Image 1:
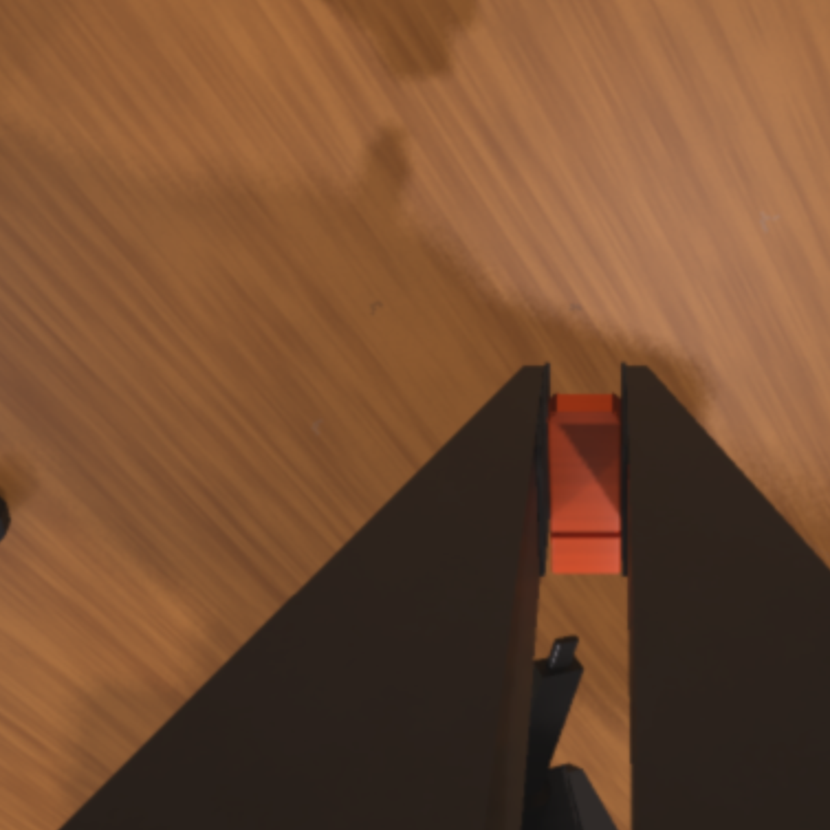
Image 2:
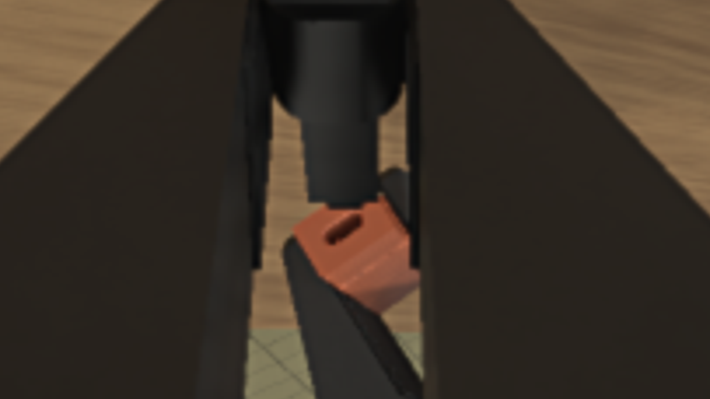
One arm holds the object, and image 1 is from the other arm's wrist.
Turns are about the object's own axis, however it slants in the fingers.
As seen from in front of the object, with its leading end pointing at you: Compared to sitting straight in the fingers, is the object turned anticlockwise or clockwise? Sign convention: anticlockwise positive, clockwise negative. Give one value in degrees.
0
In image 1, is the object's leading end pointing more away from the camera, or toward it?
Toward
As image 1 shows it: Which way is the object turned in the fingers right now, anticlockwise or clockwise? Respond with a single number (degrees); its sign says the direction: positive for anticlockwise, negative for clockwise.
0
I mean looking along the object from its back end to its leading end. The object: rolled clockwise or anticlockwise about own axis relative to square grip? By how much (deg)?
0°
